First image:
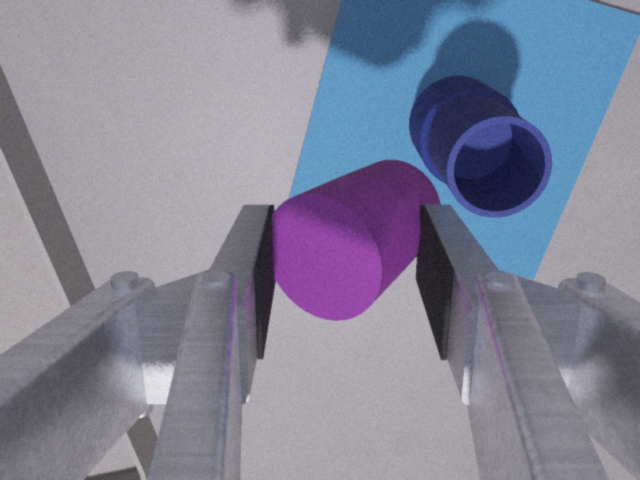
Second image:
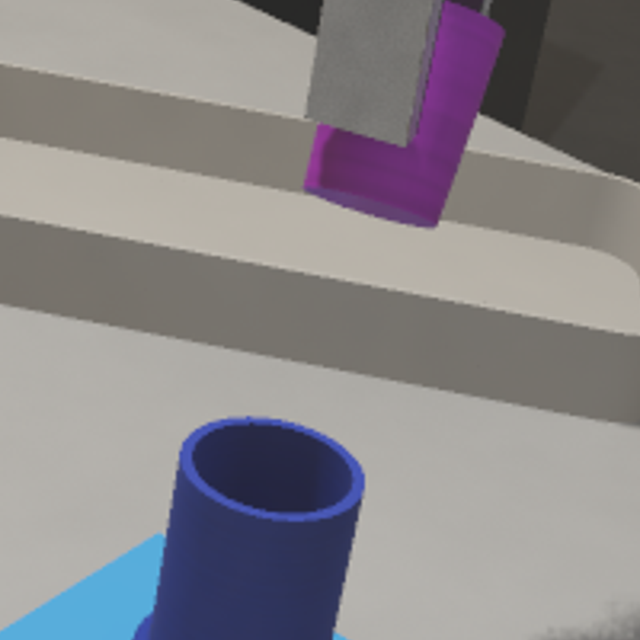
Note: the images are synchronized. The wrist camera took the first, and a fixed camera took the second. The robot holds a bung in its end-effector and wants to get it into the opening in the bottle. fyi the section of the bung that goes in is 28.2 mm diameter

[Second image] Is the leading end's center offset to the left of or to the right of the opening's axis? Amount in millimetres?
8.3 mm right
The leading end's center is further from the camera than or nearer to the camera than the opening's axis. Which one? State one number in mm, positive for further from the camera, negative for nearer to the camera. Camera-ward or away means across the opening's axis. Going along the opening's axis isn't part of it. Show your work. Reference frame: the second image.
The second image: leading end at (369, 207), opening at (272, 466)
The first image: leading end at (395, 206), opening at (499, 168)
Let g be the gap along the axis, d the offset away from the second image's camera, and s the offset to the right in the second image
s ≈ 8.3 mm
In the second image it looks 50.4 mm out along the axis: 0.85 g + 0.53 d - 0.01 s = 50.4
In the first image it looks -25.9 mm across the axis (right is positive): -0.84 d + 0.54 s = -25.9
Solving: g = 36.8 mm, d = 36.2 mm
Answer: +36.2
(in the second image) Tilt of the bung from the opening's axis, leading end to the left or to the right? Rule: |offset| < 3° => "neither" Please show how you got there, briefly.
Leading end at (369, 207)
10 mm back along its center line: (384, 156)
If it were straight, that would be at (379, 158)
The difference has a component of 5.2 px to the right
At about 5.44 px/mm, that's 5.2 / 5.44 = 1.0 mm
Its back end leans asin(1.0 / 10) = 6° that way, so its leading end points to the left
Answer: Left
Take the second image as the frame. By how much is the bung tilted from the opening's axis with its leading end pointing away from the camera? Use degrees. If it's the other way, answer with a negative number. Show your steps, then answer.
If it were straight, the bung would be seen about 66° from end-on
It's seen about 96° from end-on
Its back end leans 96 - 66 = 30° further from the camera, so its leading end points nearer to the camera
Answer: -30
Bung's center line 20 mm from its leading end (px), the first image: (359, 231)
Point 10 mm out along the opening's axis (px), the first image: (507, 177)
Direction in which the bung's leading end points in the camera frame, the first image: [0.53, -0.33, 0.78]
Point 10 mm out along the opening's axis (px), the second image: (281, 419)
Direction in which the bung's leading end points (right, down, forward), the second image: [-0.29, 0.95, -0.09]
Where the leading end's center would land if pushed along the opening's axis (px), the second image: (335, 378)
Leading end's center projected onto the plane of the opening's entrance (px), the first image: (383, 169)
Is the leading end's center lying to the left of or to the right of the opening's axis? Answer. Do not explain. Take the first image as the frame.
Left
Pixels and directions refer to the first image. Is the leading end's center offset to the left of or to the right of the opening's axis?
Left
